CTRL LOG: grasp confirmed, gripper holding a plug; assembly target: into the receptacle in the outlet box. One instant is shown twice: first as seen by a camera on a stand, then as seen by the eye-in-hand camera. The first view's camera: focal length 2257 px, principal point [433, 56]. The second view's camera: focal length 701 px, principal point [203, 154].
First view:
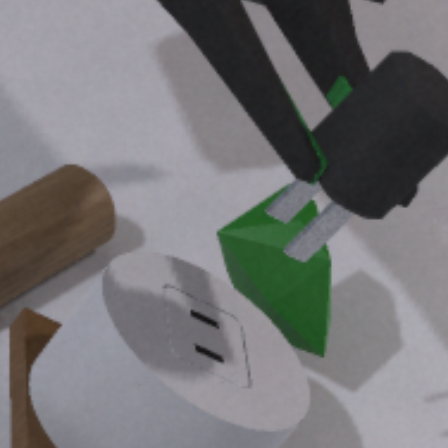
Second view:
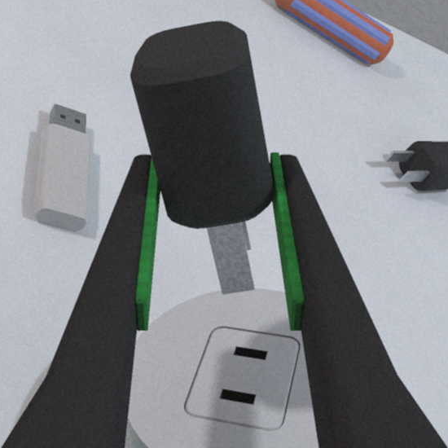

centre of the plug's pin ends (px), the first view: [284, 236]
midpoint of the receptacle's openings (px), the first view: [206, 336]
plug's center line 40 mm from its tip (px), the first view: [408, 114]
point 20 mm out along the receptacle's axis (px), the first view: [257, 272]
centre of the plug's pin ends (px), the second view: [237, 270]
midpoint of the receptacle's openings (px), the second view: [244, 374]
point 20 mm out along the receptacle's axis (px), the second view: [240, 307]
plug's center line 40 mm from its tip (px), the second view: [197, 90]
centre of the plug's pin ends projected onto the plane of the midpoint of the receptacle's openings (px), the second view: [243, 375]
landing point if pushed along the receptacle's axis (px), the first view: [206, 334]
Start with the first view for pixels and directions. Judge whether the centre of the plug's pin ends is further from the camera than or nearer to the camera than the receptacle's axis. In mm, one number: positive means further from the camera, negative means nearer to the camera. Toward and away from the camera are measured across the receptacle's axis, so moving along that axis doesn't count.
0.5
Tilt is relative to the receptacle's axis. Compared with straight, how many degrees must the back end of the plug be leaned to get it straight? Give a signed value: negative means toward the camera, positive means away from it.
-3°
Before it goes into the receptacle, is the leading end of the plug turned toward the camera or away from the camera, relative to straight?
toward
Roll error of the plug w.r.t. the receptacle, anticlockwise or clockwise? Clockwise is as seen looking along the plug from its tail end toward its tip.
anticlockwise
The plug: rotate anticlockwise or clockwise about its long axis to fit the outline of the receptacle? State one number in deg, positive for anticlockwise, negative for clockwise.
-16
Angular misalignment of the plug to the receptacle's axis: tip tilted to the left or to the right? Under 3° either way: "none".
left
